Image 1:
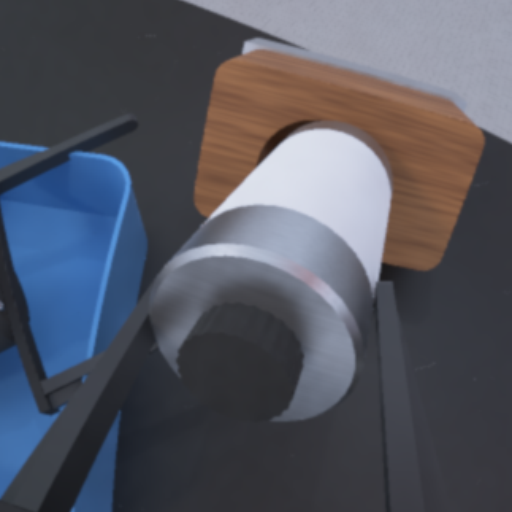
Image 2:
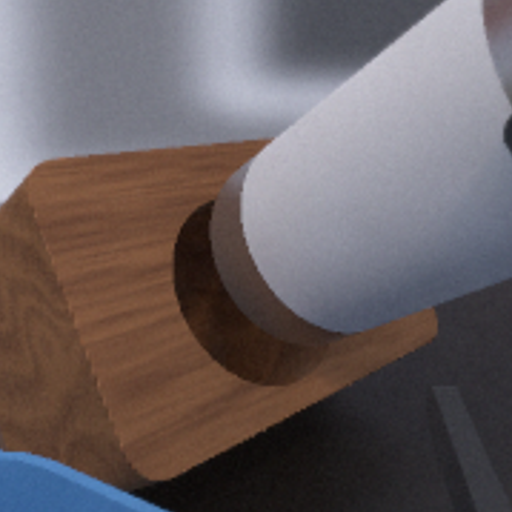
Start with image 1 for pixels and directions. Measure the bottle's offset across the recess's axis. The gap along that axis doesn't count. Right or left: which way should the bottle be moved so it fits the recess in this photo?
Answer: left
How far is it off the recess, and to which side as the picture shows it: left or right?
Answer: 9.0 mm to the right
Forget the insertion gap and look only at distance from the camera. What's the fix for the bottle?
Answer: Move it away from the camera.
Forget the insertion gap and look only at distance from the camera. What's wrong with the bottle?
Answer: Too close to the camera.
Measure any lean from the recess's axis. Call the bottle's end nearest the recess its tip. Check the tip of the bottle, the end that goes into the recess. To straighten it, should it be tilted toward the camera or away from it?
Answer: Away from it
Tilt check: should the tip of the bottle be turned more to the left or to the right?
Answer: left
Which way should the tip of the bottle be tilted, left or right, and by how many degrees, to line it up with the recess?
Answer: Left, 7 degrees
